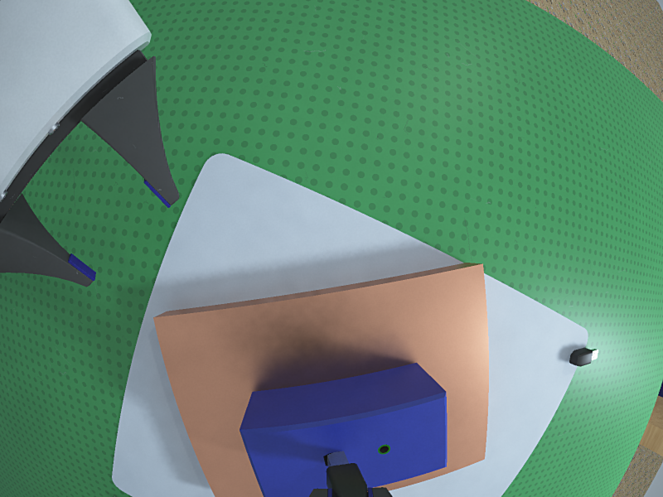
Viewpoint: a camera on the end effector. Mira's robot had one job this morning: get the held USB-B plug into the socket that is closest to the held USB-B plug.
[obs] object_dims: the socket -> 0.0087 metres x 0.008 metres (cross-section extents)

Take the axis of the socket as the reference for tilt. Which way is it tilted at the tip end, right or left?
left

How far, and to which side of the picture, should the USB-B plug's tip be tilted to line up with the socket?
6.5° to the right

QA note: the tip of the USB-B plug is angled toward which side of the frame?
Left

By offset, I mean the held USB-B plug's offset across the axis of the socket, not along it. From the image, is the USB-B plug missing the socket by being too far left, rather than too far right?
No

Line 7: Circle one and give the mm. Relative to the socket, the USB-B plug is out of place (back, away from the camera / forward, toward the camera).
Forward, toward the camera, 1.1 mm

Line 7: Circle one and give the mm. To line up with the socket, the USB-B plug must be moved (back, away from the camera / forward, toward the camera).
Back, away from the camera, 1.1 mm

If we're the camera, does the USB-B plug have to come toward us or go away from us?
away from us

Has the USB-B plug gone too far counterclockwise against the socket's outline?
No
